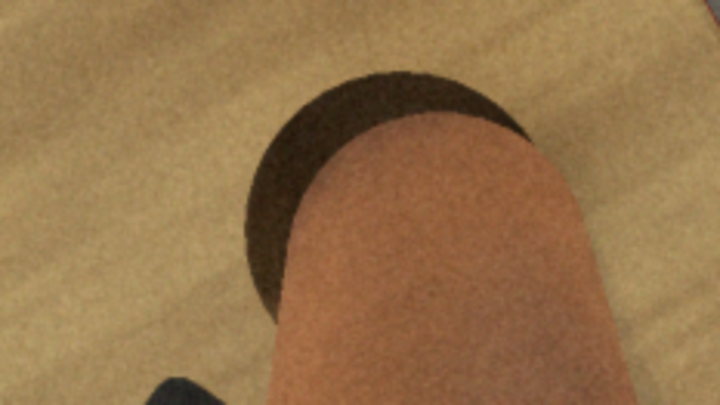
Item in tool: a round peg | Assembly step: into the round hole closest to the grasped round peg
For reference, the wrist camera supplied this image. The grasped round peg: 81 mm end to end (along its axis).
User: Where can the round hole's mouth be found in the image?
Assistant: [401, 230]
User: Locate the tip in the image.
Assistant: [438, 263]
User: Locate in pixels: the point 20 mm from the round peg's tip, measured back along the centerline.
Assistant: [447, 372]
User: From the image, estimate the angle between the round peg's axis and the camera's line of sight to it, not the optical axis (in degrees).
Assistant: 22°
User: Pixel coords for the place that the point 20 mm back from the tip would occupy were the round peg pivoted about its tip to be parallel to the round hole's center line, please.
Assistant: [441, 359]
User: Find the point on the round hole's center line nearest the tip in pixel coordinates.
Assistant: [401, 237]
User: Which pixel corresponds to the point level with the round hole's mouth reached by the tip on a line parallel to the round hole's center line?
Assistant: [438, 255]
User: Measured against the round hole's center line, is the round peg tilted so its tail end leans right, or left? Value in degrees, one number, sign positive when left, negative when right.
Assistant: -1
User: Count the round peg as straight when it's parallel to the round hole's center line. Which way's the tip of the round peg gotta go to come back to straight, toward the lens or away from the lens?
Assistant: Away
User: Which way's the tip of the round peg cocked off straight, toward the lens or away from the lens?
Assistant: Toward
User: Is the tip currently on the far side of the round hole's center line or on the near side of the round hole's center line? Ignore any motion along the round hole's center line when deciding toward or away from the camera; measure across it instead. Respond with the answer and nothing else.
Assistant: far side
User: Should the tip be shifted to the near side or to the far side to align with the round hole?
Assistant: near side
